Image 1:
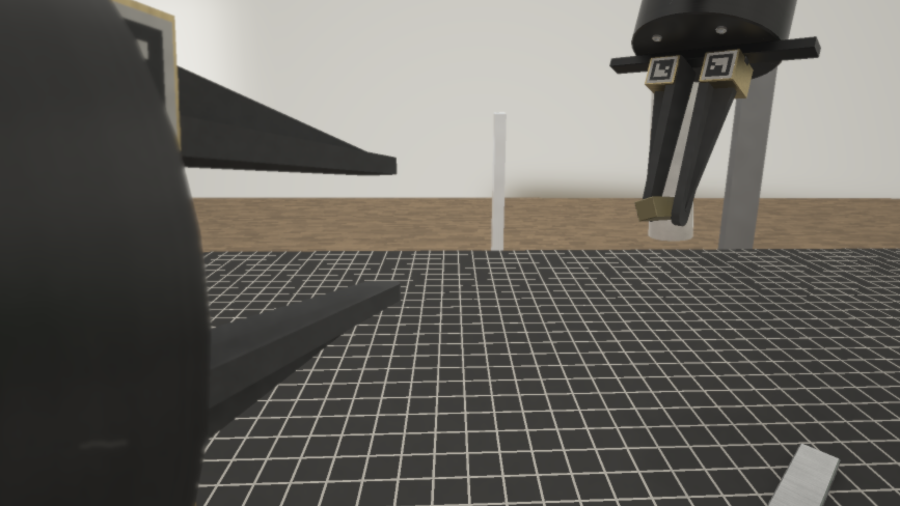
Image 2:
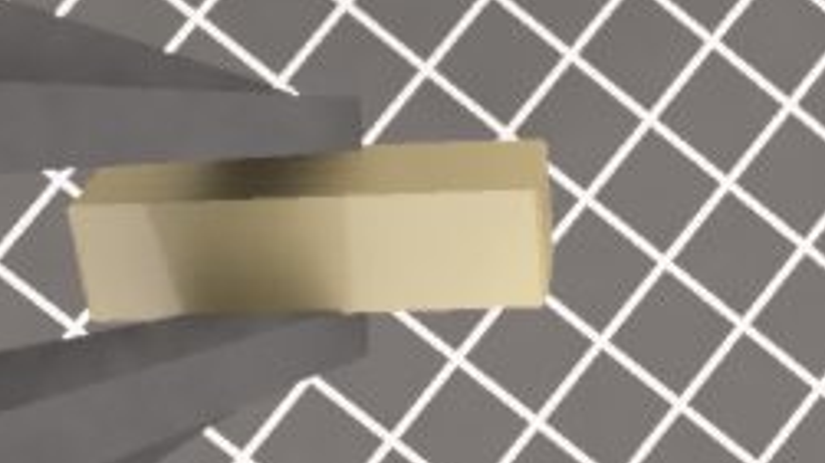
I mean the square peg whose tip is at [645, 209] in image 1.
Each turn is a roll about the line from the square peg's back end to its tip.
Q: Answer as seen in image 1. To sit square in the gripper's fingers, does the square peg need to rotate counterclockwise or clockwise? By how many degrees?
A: 21.7° clockwise
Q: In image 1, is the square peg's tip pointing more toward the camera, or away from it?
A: Toward
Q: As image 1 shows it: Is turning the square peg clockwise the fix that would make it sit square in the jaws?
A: Yes
